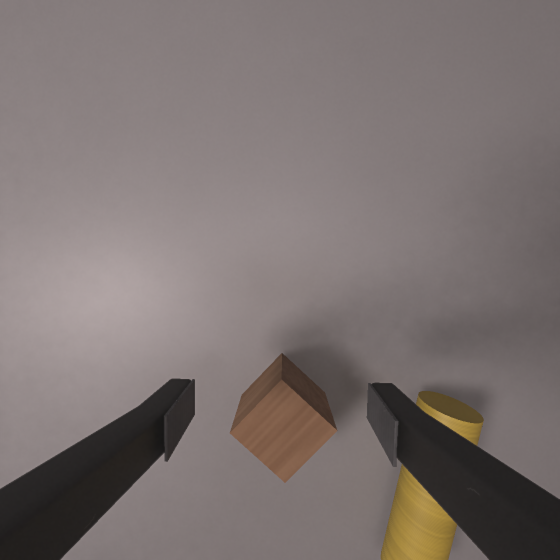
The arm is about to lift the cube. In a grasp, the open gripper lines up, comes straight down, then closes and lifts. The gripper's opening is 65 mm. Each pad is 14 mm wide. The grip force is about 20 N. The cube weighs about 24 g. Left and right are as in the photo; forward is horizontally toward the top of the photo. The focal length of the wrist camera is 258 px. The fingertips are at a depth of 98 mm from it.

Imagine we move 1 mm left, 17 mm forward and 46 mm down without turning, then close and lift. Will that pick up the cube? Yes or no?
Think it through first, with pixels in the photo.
Open fingertips: [221, 323] and [338, 325]
Their height above the table: 5 mm
Way in: clear.
Between the pads: nothing. They close 11 mm to the side of it.
Answer: No
